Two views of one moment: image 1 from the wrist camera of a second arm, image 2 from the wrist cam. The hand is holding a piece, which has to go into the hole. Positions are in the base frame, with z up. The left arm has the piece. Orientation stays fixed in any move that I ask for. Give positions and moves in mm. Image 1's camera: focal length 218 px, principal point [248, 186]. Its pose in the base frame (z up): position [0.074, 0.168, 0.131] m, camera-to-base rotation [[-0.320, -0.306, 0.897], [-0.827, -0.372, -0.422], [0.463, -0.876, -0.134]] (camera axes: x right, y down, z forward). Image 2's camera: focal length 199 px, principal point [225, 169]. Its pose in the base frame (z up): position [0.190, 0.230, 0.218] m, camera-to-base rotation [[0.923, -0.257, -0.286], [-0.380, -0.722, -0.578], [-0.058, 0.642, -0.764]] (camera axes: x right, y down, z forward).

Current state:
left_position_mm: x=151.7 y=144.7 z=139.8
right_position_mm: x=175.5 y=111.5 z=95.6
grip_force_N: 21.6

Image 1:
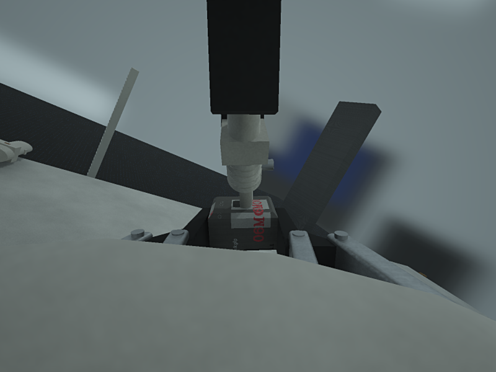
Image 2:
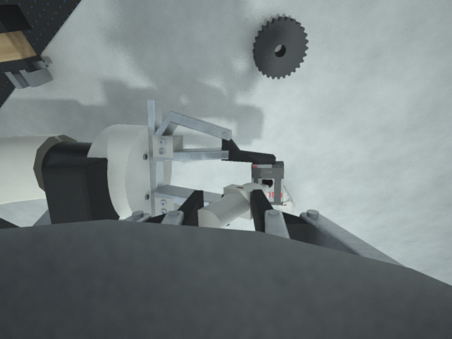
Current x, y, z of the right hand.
x=175.5 y=111.5 z=95.6

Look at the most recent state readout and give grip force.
21.6 N
